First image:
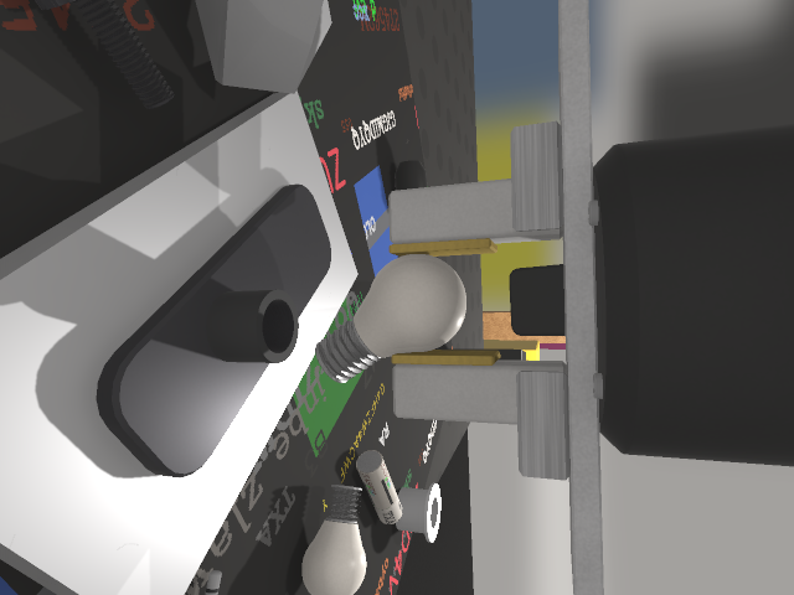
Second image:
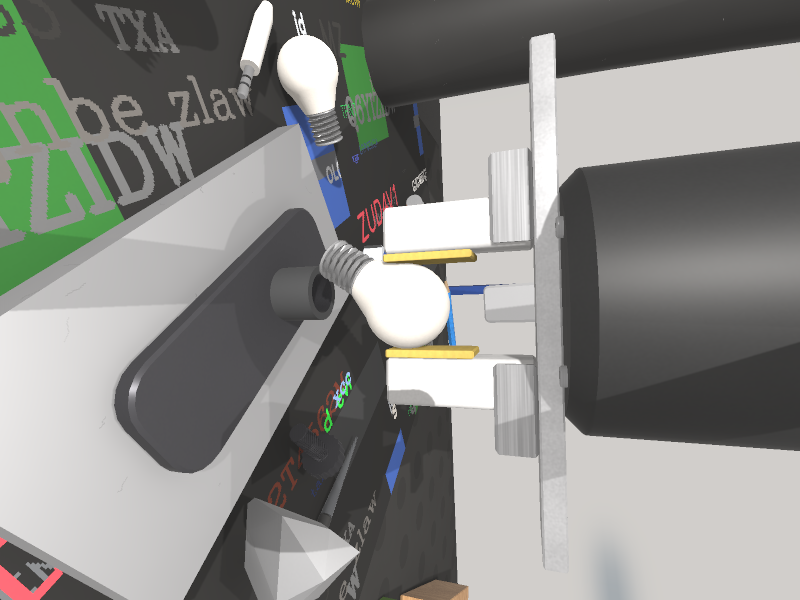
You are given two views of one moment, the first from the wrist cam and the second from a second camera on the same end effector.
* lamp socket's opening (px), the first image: (279, 326)
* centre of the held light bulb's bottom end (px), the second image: (332, 257)
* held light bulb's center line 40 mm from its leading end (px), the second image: (434, 323)
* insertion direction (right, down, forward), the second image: [-0.95, 0.02, 0.31]
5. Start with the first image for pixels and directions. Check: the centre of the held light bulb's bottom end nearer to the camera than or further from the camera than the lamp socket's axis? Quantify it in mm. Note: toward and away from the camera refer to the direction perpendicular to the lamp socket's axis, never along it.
further, 11.1 mm
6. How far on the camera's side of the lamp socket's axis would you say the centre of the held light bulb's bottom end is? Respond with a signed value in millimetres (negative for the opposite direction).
-11.1
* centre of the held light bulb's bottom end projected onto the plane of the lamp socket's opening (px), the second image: (306, 259)
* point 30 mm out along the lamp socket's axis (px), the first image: (385, 325)
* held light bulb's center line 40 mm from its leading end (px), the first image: (448, 281)
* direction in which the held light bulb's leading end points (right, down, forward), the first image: [-0.80, 0.56, 0.23]
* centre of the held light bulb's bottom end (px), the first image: (331, 363)
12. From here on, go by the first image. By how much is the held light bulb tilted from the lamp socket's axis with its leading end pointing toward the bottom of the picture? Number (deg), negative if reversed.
+32.7
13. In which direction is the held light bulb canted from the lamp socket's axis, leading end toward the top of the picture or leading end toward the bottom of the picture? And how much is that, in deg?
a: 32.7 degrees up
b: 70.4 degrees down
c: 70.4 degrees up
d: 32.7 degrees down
d
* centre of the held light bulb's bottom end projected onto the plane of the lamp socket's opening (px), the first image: (300, 362)
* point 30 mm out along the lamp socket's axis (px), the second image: (402, 290)
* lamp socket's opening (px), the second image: (322, 292)
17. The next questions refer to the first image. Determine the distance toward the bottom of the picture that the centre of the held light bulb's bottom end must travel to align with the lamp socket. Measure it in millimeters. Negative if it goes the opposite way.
-9.8
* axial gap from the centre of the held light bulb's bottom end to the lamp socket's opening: 9.7 mm
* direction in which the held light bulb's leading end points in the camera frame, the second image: [-0.80, -0.52, 0.29]
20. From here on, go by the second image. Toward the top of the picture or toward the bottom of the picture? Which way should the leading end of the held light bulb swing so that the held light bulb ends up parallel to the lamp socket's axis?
down
